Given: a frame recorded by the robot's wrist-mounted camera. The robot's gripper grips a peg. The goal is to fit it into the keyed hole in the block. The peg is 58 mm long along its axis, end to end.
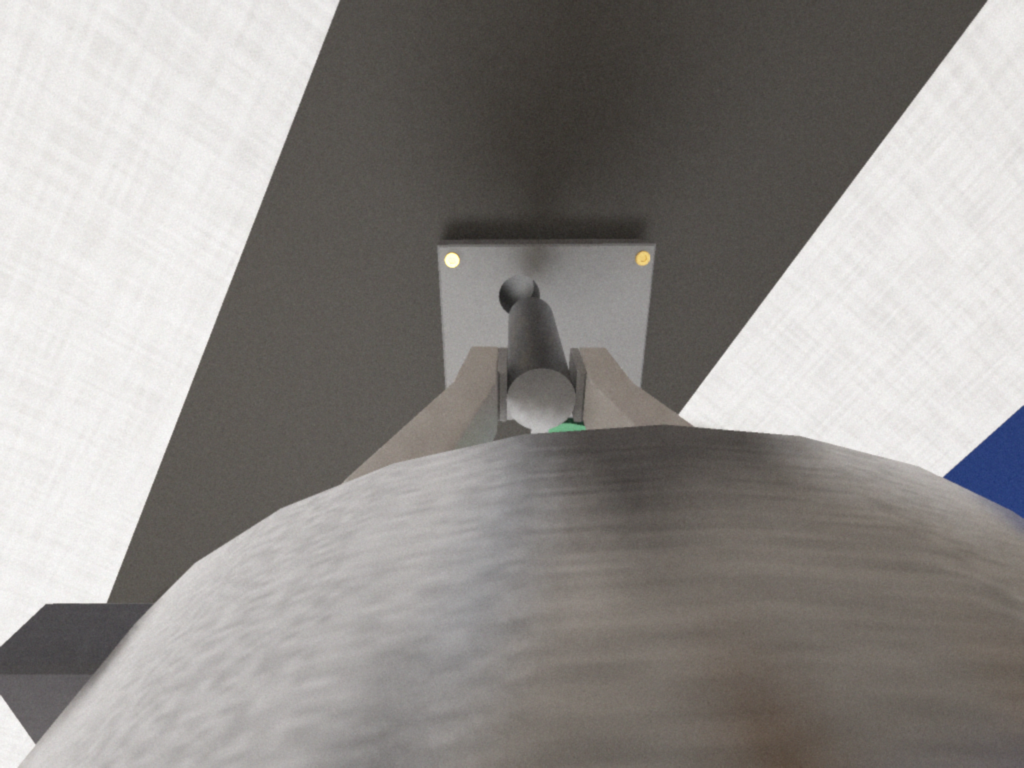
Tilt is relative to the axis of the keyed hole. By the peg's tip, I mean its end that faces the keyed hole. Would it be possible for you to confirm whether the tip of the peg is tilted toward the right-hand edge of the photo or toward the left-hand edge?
It is tilted toward the right-hand edge.

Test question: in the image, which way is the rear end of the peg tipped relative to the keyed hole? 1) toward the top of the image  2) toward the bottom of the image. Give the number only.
2

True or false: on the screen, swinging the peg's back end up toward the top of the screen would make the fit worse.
False
